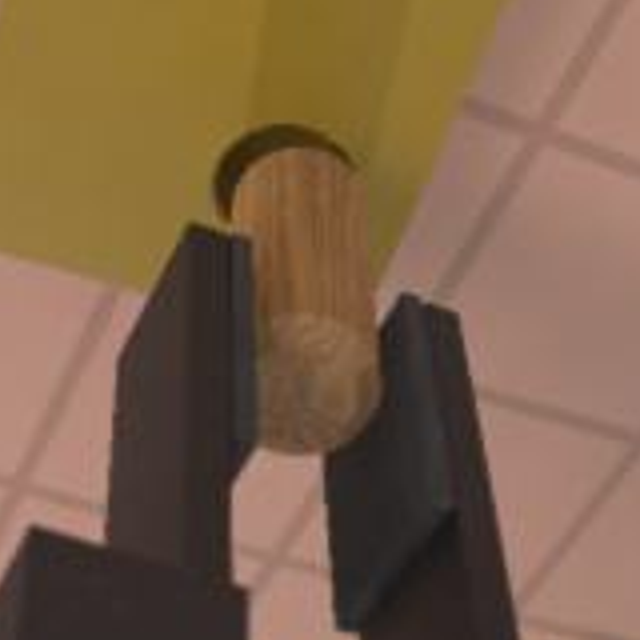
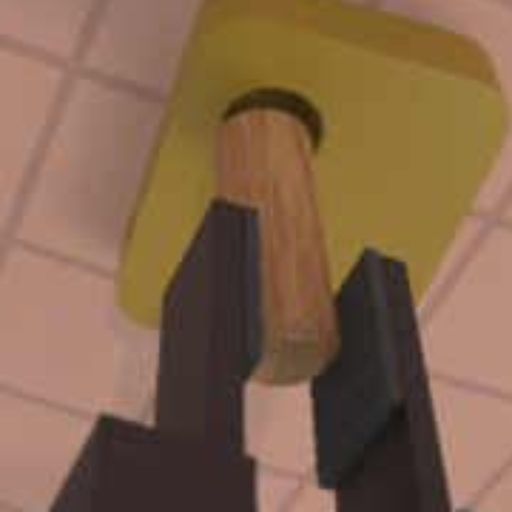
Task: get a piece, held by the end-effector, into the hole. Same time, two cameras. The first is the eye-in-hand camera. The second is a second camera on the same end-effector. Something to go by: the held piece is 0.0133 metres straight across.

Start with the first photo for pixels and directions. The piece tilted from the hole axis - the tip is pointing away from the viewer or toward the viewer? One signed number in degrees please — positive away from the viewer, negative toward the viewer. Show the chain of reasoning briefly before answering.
If it were straight, the piece would be seen about 34° from end-on
It's seen about 24° from end-on
Its tail end leans 34 - 24 = 10° toward the viewer, so its tip points away from the viewer
Answer: 10
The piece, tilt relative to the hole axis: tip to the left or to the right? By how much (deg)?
right, 3°
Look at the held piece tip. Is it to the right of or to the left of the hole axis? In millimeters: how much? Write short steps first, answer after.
Tip at (300, 201), hole at (283, 186)
Gap along the axis ≈ 1.9 mm
Pushed straight in, it lands at (298, 191)
Its miss has a component of 15.1 px to the right
Scale that way ≈ 9.92 px/mm
Offset = 15.1 / 9.92 = 1.5 mm
Answer: right, 1.5 mm
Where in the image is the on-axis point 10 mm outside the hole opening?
(288, 244)
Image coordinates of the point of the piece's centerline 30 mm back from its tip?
(298, 350)
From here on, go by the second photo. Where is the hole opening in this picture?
(271, 132)
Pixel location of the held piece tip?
(260, 136)
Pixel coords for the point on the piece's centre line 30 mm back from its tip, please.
(278, 310)
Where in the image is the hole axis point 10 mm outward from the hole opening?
(272, 174)
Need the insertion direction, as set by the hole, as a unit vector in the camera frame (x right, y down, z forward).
[0.01, -0.50, 0.86]
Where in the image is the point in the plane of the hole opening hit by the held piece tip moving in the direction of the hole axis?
(260, 128)
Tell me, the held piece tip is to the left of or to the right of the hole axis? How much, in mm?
left, 1.6 mm
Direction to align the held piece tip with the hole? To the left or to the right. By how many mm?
right, 1.6 mm
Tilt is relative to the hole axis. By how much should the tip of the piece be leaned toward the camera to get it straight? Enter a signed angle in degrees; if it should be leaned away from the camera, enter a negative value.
-10°
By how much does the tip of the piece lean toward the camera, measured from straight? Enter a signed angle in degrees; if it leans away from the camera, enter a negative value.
10°
